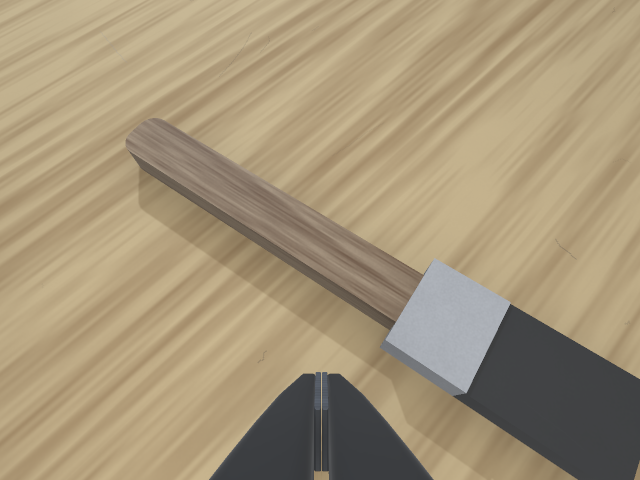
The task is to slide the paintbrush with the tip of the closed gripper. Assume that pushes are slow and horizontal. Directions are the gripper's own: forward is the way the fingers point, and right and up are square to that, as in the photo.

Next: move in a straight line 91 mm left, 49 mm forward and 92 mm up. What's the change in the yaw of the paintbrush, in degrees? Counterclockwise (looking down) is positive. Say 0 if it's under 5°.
0
